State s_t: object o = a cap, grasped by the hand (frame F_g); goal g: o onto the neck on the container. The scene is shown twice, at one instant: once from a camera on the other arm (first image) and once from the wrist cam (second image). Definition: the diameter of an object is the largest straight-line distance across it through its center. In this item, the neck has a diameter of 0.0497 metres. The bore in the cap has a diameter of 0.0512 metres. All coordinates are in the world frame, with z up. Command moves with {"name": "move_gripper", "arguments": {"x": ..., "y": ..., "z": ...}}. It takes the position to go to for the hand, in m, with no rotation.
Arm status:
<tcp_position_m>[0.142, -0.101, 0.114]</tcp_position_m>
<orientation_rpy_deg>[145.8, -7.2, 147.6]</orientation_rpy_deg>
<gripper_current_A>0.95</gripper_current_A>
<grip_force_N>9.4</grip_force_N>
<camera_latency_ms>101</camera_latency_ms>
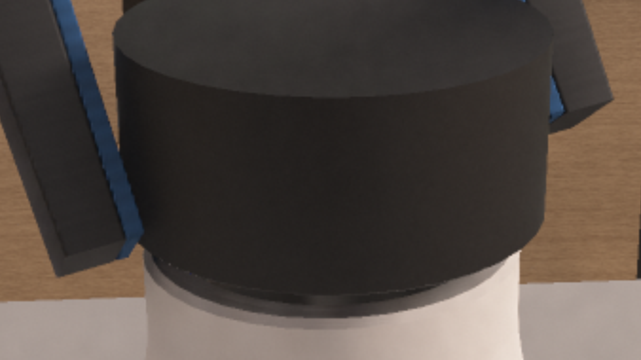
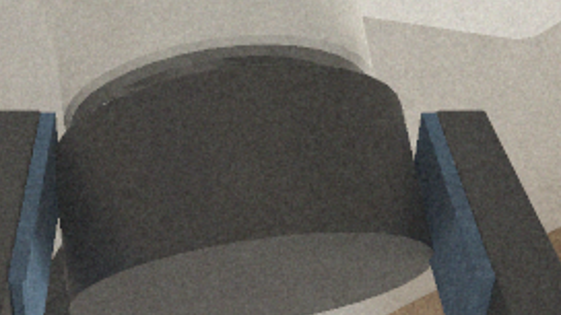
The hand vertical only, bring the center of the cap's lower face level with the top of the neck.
{"name": "move_gripper", "arguments": {"x": 0.142, "y": -0.101, "z": 0.109}}
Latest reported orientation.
[145.8, -7.2, 147.6]
